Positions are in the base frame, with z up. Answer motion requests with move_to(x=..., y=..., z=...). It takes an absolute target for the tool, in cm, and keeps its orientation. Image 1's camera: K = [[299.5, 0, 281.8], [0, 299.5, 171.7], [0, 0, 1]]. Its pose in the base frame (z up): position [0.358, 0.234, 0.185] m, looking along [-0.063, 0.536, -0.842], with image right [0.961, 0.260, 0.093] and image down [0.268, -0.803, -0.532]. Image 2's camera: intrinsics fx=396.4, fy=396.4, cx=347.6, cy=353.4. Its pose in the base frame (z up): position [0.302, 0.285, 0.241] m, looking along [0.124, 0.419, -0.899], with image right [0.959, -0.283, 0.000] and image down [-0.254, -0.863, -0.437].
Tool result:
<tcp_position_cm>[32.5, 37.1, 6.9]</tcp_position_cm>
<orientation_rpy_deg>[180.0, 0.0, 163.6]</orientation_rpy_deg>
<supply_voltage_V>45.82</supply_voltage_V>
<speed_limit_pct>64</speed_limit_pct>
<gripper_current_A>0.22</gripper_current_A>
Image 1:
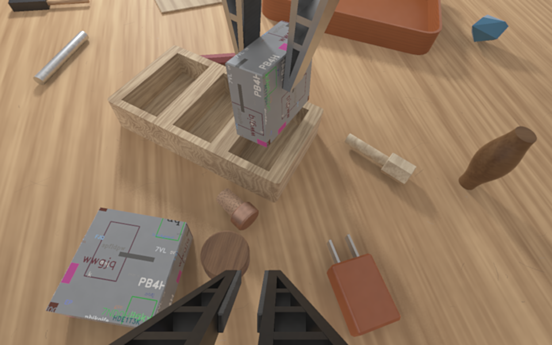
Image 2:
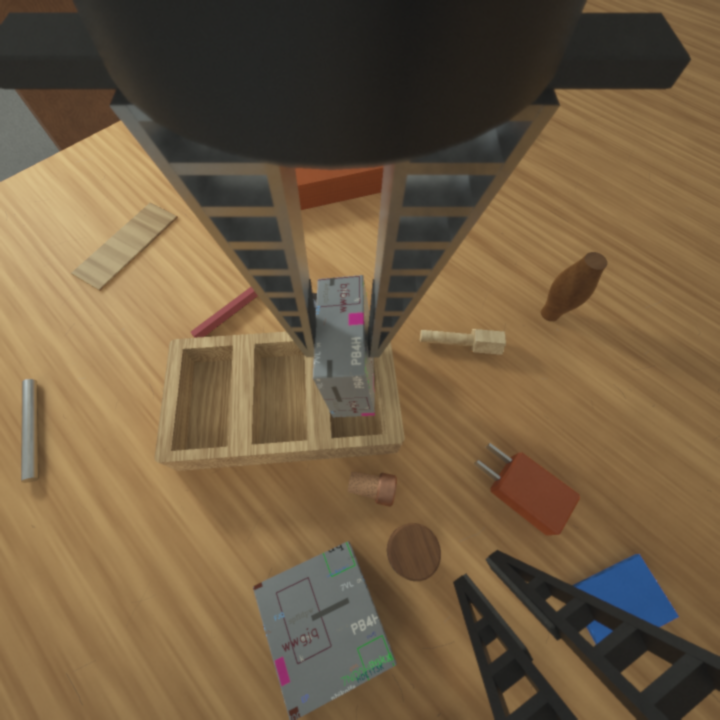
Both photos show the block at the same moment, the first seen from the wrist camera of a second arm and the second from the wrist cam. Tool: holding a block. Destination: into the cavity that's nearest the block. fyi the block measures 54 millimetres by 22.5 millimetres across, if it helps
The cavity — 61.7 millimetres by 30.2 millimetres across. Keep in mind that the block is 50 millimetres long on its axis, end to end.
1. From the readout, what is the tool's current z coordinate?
6.9 cm
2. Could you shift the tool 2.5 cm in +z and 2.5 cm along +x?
move_to(x=35.0, y=37.1, z=9.4)
